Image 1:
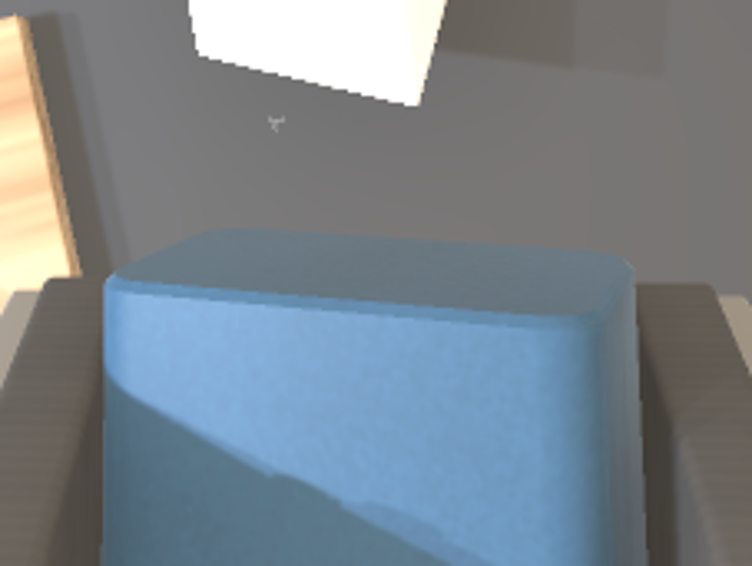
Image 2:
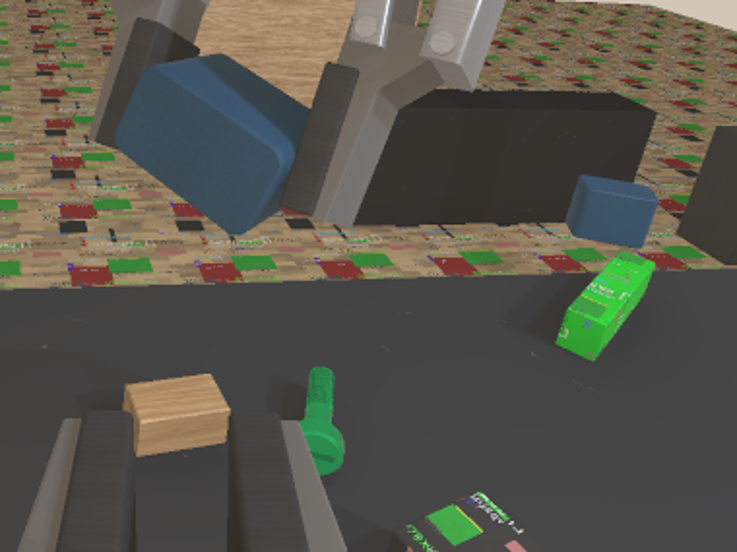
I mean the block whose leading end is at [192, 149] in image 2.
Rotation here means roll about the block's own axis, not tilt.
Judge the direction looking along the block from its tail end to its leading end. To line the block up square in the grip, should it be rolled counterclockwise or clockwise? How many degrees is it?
18 degrees clockwise
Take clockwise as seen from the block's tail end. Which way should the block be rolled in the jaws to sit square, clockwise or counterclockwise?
Clockwise
